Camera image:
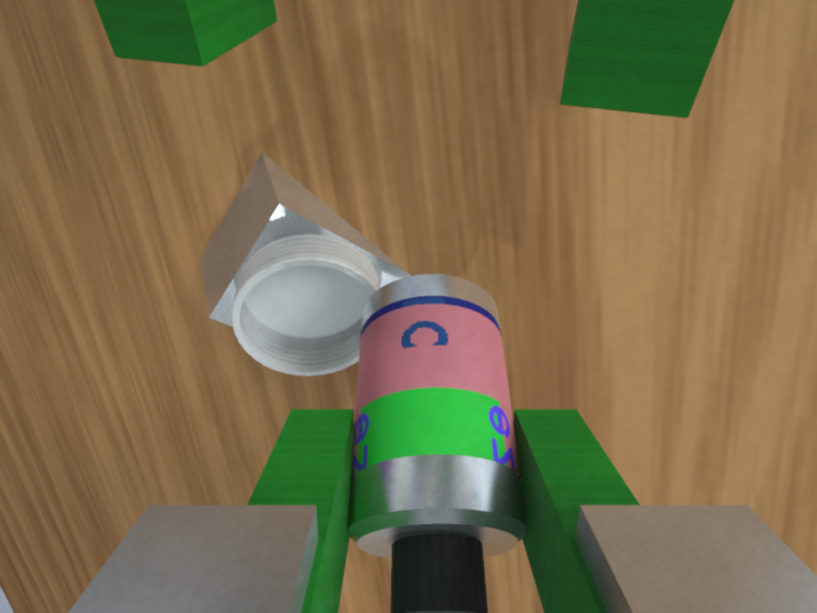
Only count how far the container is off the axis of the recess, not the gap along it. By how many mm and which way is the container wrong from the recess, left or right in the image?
32.7 mm right
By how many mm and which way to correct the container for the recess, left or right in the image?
32.7 mm left
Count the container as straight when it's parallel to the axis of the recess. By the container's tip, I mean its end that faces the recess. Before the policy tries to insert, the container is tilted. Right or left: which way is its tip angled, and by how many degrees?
Right, 10 degrees
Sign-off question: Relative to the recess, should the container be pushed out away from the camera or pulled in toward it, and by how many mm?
Out away from the camera, 7.1 mm
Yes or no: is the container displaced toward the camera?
Yes
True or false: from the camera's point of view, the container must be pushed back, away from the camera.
True
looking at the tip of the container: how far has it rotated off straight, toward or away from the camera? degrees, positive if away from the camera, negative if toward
-14°
